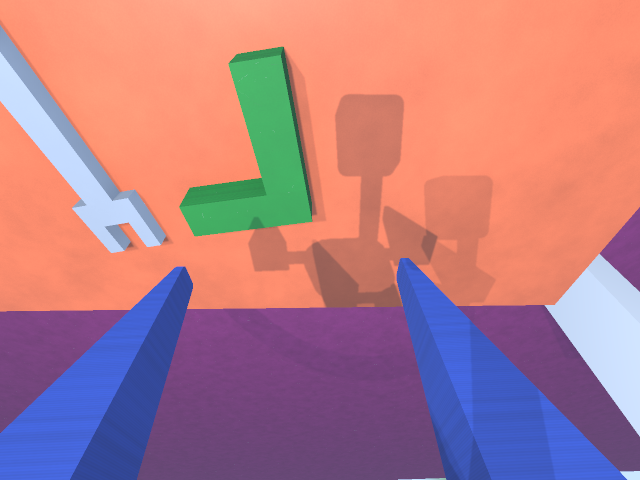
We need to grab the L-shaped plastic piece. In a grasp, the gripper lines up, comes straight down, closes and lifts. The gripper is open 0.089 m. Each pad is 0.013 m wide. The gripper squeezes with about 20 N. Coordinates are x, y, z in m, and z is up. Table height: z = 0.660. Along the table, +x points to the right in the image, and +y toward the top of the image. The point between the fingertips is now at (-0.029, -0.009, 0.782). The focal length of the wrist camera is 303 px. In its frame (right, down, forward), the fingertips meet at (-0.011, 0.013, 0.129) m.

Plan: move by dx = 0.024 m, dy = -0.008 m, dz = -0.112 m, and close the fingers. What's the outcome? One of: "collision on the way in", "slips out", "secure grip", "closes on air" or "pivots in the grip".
collision on the way in

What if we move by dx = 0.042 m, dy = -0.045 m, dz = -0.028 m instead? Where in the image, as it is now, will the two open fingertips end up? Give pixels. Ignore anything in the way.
(295, 289) and (443, 283)

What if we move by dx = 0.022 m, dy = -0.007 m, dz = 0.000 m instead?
(243, 284) and (443, 276)

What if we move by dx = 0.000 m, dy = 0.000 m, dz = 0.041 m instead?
(152, 368) and (426, 357)

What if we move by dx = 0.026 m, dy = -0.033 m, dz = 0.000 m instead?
(261, 318) and (439, 311)

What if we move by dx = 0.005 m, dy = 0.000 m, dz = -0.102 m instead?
(240, 163) and (370, 159)

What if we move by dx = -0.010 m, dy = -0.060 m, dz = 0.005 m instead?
(198, 358) and (362, 352)

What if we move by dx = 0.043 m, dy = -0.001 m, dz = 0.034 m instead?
(287, 346) and (543, 335)
